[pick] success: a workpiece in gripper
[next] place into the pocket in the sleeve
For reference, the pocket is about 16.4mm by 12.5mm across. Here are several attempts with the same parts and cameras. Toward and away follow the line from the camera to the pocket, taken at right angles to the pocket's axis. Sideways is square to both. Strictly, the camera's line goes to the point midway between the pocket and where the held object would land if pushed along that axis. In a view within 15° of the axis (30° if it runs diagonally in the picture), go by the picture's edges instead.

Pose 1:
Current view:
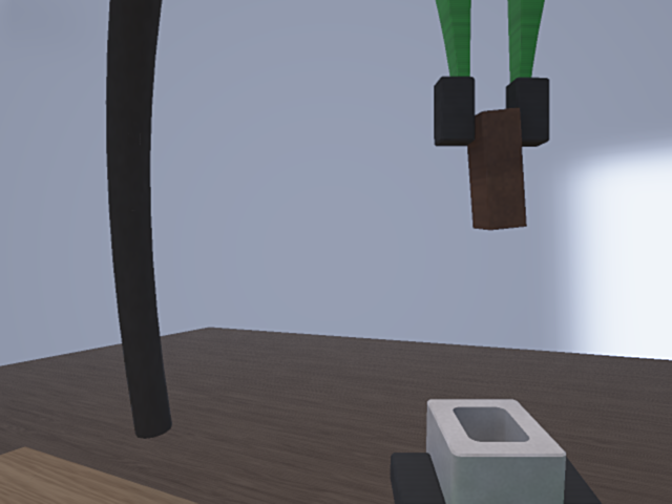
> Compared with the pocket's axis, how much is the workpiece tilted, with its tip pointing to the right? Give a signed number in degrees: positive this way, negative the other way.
6

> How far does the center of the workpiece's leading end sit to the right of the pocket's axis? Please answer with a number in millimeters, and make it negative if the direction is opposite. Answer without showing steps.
1

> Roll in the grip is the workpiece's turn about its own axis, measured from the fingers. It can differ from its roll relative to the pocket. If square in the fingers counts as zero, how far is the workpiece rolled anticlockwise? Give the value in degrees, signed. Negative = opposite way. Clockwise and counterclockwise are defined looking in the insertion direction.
-1

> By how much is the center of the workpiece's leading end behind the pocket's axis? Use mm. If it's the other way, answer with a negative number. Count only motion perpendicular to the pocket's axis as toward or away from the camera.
32
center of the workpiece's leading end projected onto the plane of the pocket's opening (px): [493, 373]

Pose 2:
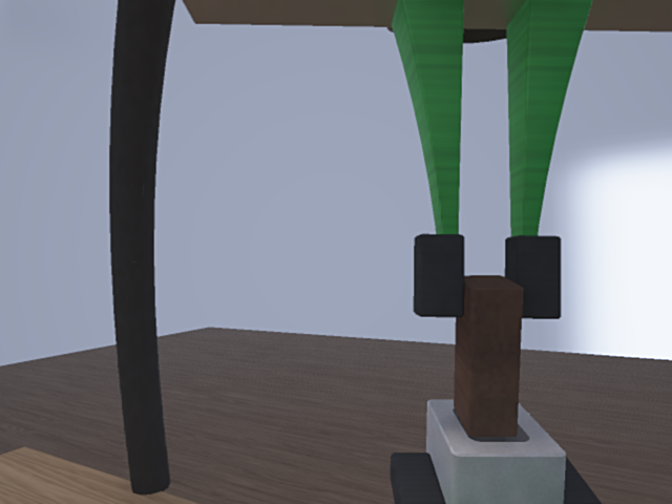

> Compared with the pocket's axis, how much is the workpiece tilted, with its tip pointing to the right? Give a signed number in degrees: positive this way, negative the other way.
0

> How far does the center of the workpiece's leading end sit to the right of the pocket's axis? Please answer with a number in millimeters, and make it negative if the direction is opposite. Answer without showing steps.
-1

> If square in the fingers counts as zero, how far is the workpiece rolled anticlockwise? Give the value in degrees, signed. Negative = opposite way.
-2

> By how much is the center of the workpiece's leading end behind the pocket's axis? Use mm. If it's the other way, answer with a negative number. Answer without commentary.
-2
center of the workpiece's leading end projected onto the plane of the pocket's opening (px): [483, 426]

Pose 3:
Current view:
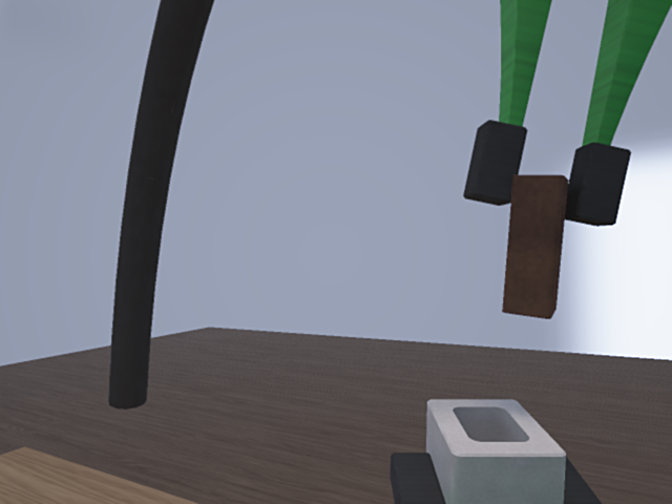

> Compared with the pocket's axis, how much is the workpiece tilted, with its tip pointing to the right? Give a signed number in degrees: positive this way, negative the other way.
-2

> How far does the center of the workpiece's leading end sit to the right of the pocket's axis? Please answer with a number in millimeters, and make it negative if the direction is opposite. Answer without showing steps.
8

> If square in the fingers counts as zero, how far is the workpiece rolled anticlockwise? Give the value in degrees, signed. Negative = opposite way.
-30

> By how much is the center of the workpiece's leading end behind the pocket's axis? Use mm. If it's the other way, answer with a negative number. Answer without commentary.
11
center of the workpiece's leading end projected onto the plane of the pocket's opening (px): [525, 408]

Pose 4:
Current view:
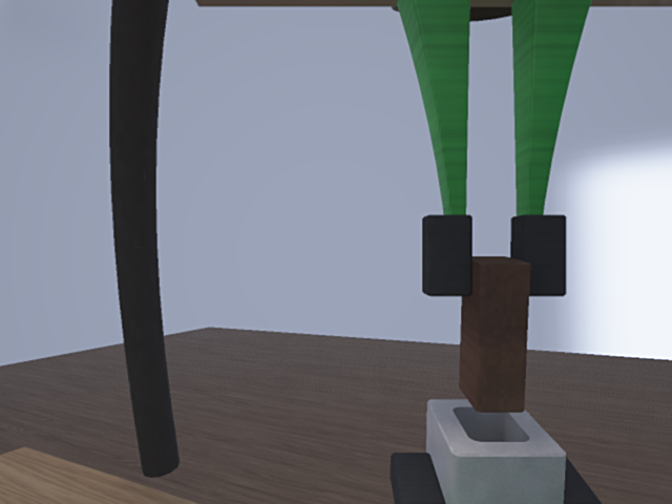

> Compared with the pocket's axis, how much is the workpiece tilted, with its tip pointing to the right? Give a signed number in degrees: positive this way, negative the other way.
0

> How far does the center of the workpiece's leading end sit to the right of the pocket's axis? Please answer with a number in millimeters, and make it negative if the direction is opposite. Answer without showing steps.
0

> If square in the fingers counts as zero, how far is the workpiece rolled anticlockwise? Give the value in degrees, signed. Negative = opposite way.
0

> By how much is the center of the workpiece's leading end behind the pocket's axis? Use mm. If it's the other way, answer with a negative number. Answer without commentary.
0
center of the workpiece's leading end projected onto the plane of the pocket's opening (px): [488, 423]

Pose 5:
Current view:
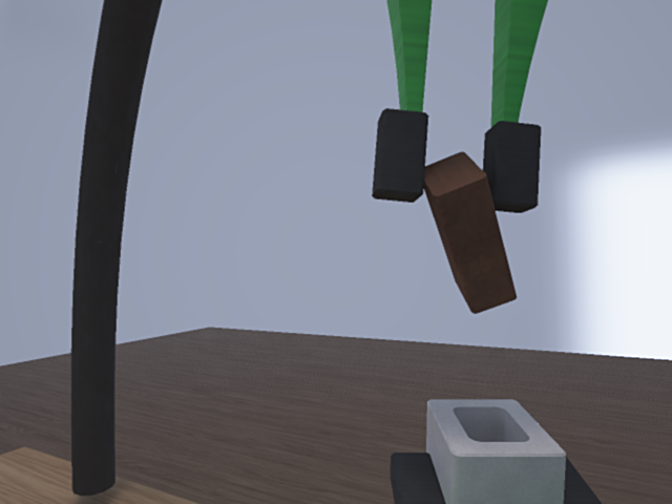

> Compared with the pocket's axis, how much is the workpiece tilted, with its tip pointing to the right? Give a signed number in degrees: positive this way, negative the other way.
13

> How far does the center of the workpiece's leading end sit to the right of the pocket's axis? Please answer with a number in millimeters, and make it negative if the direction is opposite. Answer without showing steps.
-2

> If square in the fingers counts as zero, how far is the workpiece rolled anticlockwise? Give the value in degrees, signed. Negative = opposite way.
5

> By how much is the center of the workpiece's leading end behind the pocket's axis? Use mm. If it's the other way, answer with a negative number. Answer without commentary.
6
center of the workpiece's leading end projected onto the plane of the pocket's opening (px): [480, 410]

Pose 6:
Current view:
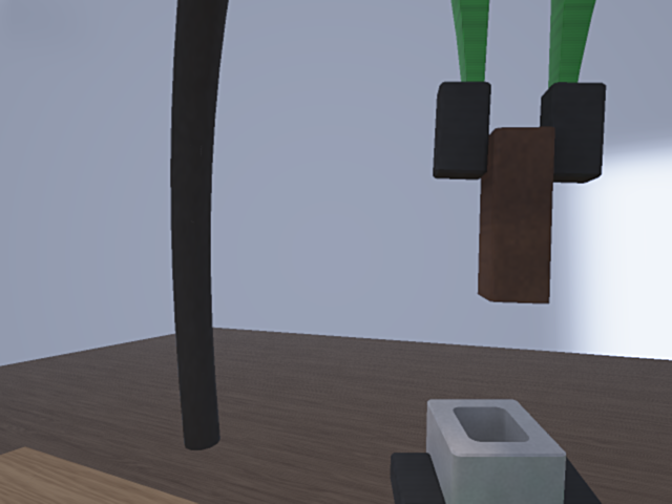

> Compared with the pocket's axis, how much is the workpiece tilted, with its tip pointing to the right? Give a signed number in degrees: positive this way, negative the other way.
1

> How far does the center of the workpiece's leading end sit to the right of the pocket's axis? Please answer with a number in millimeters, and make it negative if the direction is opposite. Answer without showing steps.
3

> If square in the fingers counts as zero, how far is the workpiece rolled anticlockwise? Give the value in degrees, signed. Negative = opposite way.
0

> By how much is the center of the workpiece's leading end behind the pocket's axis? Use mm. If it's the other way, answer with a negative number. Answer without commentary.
-11
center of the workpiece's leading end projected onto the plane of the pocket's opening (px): [504, 450]

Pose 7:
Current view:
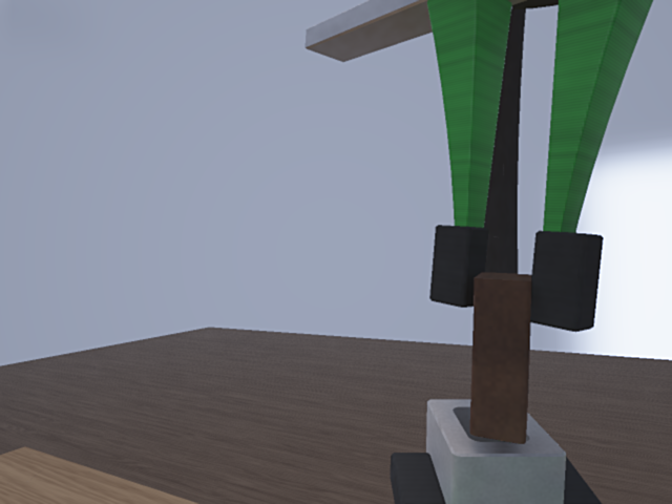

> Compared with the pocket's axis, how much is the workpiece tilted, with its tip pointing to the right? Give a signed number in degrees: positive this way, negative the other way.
0

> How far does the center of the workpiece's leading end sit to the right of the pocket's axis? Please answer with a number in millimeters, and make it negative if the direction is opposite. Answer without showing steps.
2

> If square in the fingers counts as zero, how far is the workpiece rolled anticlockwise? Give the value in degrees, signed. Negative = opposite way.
27

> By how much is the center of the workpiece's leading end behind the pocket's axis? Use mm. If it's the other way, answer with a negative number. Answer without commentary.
-7
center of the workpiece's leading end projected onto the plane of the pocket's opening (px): [499, 440]

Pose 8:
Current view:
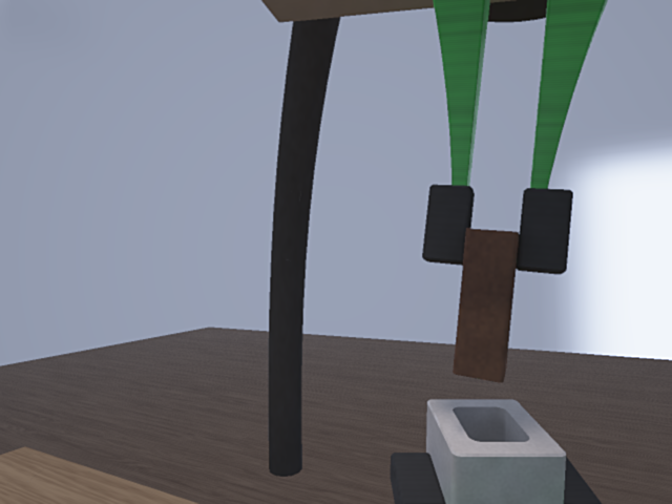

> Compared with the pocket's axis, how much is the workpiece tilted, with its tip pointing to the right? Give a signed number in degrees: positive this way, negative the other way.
-3

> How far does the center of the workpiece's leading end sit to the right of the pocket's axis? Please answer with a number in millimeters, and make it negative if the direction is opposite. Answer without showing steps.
-2

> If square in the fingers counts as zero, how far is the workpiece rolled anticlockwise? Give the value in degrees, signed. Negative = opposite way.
-2
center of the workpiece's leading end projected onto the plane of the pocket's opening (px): [478, 422]
